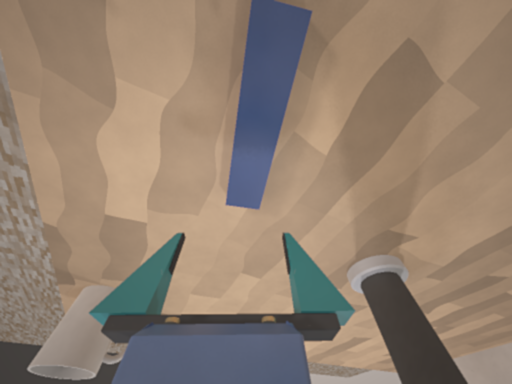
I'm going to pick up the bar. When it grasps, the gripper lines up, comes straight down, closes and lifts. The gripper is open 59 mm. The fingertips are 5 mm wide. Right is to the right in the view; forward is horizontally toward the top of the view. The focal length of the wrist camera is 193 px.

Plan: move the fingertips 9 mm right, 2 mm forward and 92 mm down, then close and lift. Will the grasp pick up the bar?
Yes

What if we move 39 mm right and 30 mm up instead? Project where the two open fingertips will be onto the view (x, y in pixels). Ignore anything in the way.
(249, 282) and (369, 281)

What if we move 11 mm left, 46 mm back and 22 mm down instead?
(191, 251) and (261, 251)

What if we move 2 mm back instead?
(185, 236) and (281, 236)

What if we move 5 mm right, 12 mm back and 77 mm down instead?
(215, 181) and (276, 182)
